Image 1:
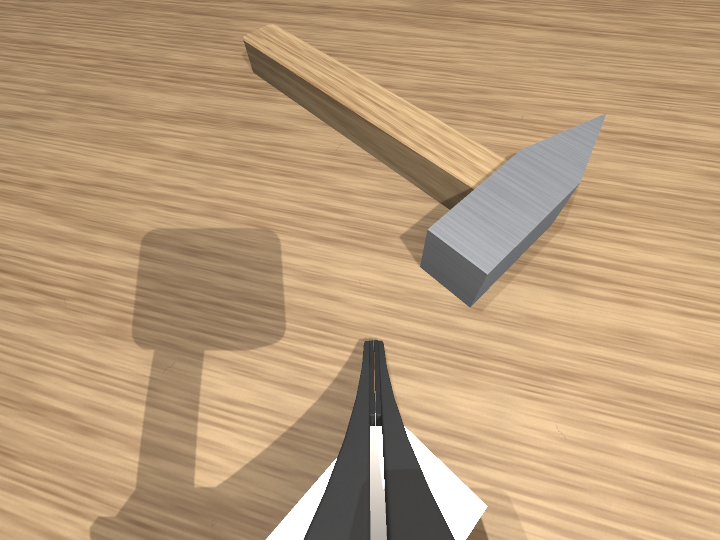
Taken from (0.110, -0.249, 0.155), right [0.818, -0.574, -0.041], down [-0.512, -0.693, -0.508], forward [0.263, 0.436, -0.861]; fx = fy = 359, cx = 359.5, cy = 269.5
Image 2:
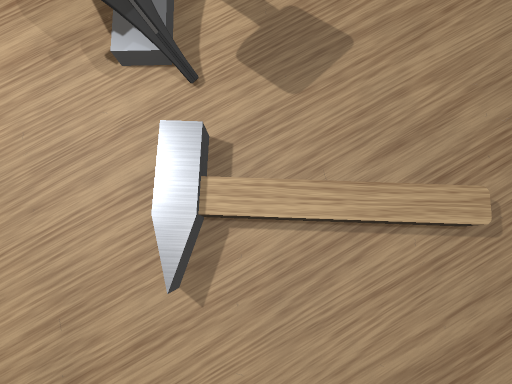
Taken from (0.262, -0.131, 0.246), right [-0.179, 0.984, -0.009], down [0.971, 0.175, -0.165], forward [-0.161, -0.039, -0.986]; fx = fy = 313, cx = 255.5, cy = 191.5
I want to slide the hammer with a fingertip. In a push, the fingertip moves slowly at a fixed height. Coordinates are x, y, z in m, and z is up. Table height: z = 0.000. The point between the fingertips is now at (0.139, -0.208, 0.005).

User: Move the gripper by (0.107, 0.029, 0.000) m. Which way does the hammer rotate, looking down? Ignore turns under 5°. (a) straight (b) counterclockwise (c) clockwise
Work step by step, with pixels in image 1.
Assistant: The push goes from (373, 344) to (500, 191).
In image 1, it goes mostly up.
The center of mass is at (493, 197). Projected to the push's height, it's at (488, 209).
The push's line passes through the center of mass.
Pushing up, through the center of mass, slides it with almost no turn.
Answer: a
